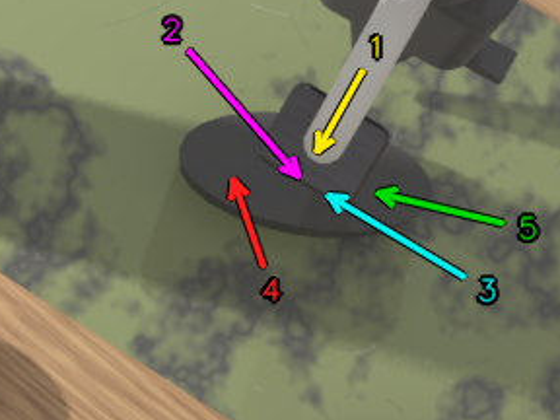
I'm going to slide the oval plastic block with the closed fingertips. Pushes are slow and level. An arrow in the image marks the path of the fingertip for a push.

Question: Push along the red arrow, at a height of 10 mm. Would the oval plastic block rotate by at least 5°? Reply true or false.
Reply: true
